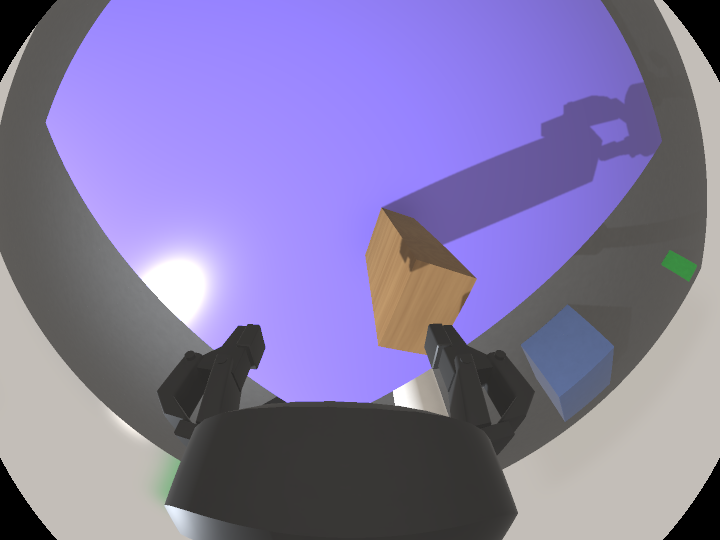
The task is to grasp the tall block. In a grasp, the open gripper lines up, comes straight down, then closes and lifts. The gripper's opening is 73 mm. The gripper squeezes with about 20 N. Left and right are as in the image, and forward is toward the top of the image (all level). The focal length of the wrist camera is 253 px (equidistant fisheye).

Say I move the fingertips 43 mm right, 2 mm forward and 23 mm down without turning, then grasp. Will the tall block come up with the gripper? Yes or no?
Yes

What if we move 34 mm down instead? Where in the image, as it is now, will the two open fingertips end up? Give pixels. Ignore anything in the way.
(280, 298) and (410, 297)

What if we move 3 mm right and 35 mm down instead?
(286, 298) and (415, 297)
